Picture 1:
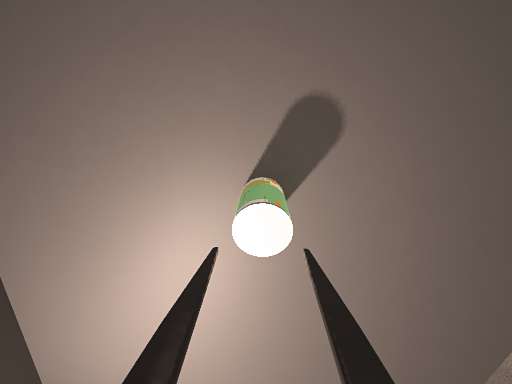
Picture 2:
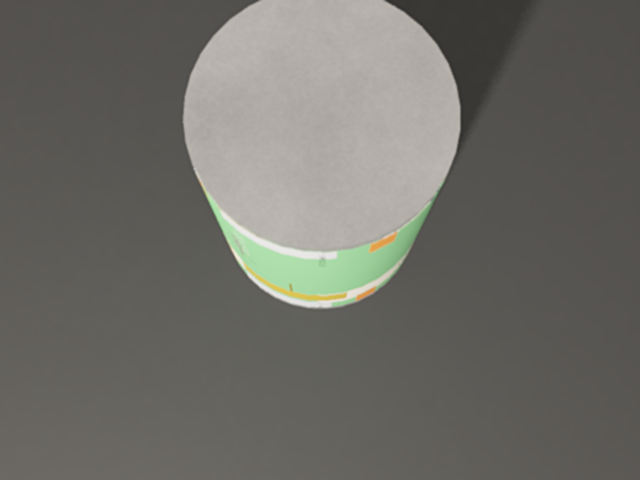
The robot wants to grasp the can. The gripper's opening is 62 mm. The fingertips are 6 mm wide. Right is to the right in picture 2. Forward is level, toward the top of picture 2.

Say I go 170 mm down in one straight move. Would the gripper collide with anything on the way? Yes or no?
No
